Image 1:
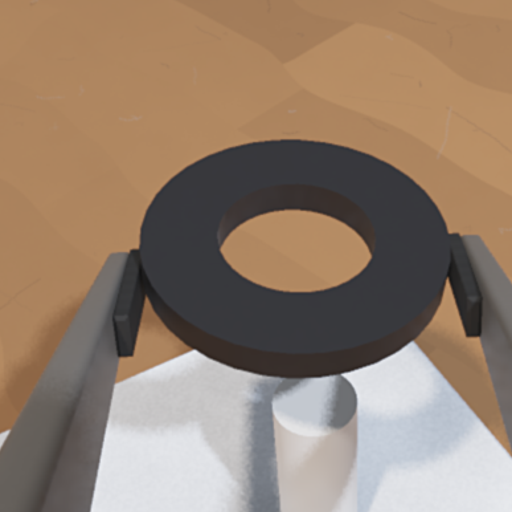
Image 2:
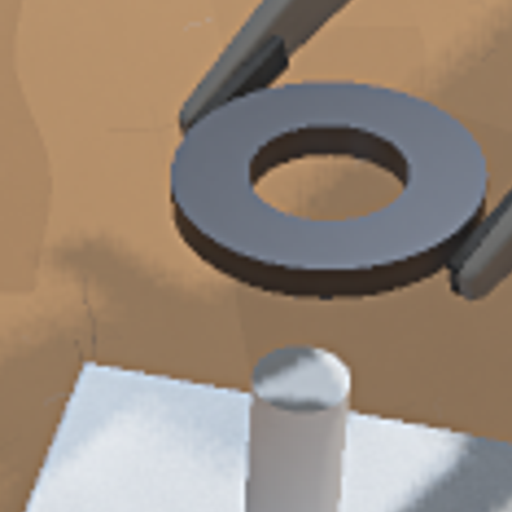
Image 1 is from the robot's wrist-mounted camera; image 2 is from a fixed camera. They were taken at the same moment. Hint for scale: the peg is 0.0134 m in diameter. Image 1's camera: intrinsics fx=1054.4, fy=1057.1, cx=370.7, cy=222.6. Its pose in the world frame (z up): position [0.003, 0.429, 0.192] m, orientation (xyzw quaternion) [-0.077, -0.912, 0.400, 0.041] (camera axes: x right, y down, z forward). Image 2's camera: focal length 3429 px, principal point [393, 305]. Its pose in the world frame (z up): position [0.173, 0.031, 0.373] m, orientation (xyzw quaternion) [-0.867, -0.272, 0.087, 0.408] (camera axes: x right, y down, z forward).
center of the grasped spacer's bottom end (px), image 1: [295, 261]
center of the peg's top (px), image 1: [315, 401]
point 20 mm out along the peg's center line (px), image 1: [311, 313]
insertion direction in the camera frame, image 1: [-0.01, 0.74, 0.68]
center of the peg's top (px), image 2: [301, 379]
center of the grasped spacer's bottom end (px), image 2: [328, 202]
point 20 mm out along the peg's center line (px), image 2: [309, 265]
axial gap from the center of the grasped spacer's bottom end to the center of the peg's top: 31 mm
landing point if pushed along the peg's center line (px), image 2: [315, 382]
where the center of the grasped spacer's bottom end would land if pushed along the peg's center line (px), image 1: [303, 405]
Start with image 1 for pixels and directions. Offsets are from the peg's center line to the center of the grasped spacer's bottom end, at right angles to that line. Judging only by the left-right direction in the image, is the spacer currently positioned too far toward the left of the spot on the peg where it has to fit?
Yes
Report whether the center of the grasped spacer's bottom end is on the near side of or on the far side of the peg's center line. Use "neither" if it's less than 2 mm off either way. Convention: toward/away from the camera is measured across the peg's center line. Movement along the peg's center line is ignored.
neither
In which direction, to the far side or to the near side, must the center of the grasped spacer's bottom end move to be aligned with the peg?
far side
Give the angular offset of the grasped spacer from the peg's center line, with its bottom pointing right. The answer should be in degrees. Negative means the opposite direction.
-4
